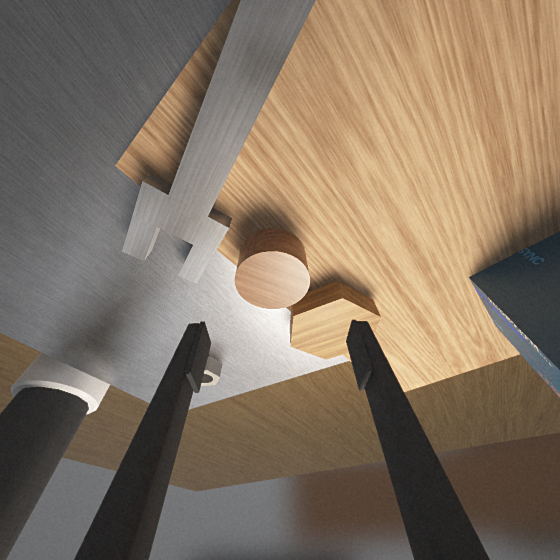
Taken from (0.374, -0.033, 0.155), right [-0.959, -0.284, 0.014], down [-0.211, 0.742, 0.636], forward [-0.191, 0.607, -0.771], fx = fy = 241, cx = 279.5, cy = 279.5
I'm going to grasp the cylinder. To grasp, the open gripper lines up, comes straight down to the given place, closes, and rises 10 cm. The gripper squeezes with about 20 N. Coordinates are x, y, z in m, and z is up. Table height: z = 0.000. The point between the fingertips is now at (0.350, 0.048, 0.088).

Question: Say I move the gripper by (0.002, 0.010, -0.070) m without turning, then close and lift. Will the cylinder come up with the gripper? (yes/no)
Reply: yes
